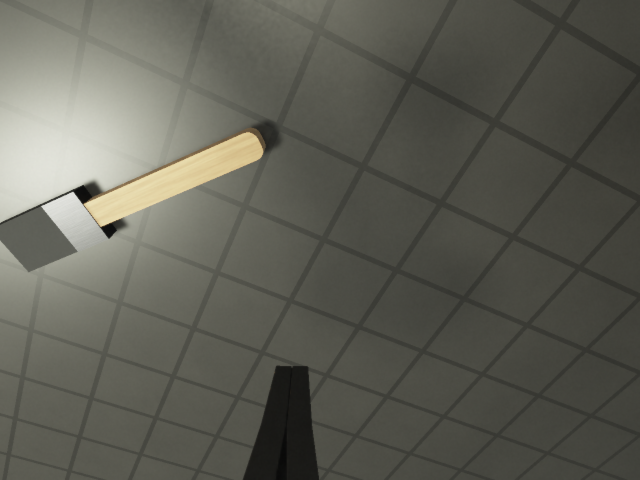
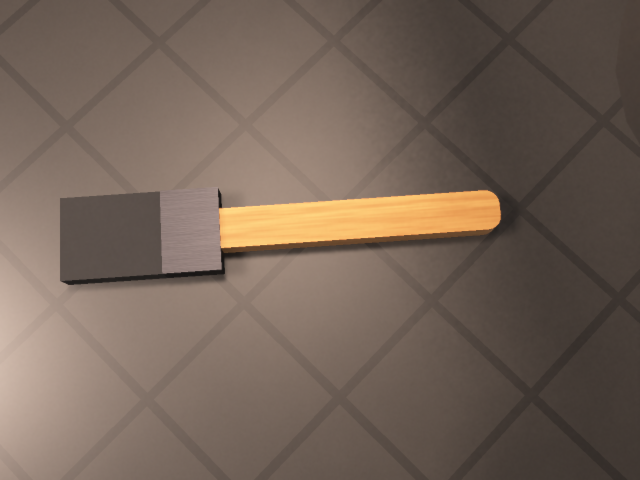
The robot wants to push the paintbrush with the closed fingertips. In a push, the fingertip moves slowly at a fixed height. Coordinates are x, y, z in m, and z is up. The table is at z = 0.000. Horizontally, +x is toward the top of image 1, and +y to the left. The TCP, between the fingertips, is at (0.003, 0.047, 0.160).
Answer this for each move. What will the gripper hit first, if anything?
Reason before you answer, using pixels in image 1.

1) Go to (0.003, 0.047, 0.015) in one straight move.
Path of the gripper's tip: (292, 389) to (308, 213)
Height above the table: 0.160 m to 0.015 m
Nothing is in the way.
Answer: Nothing
